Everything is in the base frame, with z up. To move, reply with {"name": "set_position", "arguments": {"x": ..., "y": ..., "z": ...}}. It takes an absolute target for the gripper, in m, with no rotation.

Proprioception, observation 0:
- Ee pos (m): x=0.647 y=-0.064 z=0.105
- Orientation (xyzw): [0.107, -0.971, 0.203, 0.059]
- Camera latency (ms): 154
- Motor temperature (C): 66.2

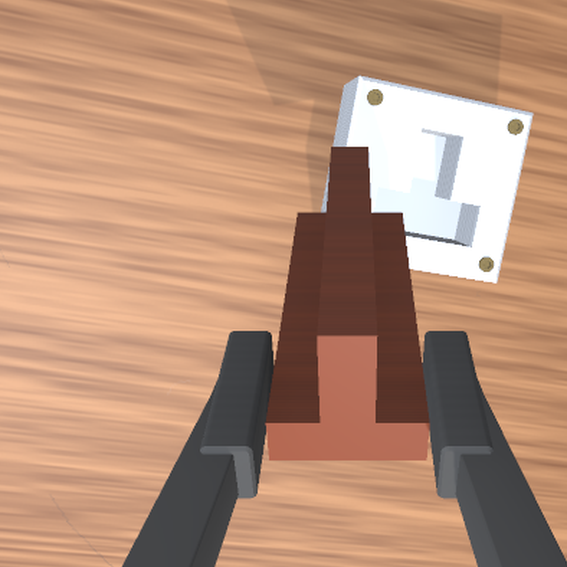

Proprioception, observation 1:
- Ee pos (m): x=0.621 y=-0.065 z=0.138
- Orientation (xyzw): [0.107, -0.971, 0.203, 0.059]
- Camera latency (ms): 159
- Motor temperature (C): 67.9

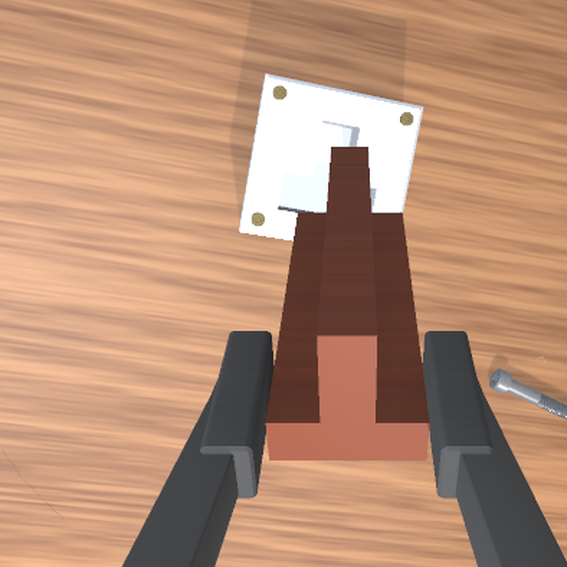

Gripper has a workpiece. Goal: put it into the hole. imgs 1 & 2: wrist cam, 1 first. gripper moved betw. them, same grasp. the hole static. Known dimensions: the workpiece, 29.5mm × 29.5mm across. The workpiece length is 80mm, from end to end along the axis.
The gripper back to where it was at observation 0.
{"name": "set_position", "arguments": {"x": 0.647, "y": -0.064, "z": 0.105}}
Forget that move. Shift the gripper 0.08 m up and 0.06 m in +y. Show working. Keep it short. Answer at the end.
Now at x=0.621 y=-0.065 z=0.138
Move by x=0.000 y=0.060 z=0.080
x: 0.621 + 0.000 = 0.621
y: -0.065 + 0.060 = -0.005
z: 0.138 + 0.080 = 0.218
=> {"name": "set_position", "arguments": {"x": 0.621, "y": -0.005, "z": 0.218}}
